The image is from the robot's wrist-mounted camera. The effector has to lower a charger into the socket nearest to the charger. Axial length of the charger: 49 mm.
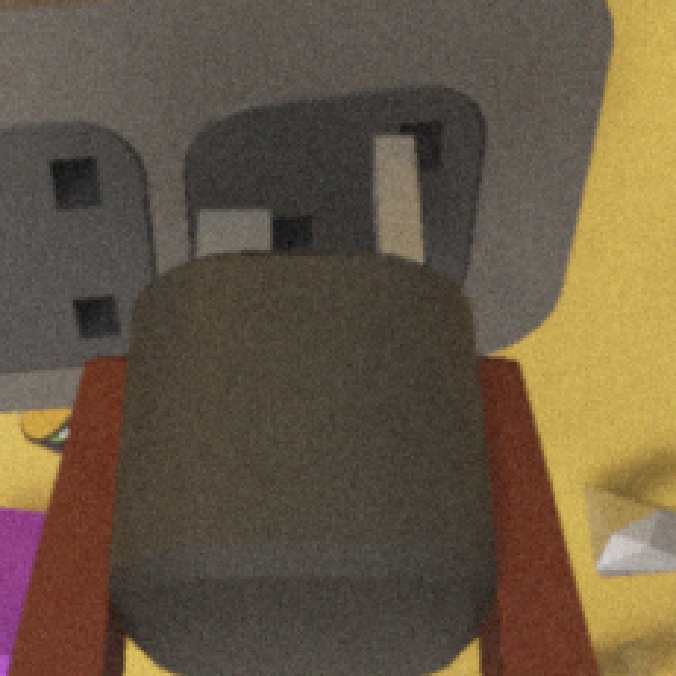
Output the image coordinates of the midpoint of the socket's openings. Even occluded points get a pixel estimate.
(336,227)
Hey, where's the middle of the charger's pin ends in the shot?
(302,217)
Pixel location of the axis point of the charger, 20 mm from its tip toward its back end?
(302,370)
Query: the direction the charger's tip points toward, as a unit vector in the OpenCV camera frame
[0.00, -0.70, 0.71]
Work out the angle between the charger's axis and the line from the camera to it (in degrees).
52
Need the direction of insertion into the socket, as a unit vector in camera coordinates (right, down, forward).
[-0.17, -0.58, 0.80]
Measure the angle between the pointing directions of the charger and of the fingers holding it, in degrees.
0
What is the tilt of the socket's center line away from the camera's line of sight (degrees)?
45
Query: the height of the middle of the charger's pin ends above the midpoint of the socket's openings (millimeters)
3.5
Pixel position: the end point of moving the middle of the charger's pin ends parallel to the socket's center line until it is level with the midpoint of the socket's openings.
(297,196)
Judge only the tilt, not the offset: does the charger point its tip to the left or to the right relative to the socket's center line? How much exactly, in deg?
11° right
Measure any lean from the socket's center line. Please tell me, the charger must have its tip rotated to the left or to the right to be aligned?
To the left.
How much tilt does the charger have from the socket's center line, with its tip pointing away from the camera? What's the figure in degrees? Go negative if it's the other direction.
-7
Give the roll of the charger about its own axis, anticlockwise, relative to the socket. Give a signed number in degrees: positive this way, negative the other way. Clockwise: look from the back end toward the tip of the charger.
1
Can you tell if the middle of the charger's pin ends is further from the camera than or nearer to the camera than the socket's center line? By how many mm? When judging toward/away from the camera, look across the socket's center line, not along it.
6.5 mm nearer
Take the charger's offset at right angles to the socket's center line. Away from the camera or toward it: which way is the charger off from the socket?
toward
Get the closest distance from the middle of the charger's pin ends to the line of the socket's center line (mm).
7.3
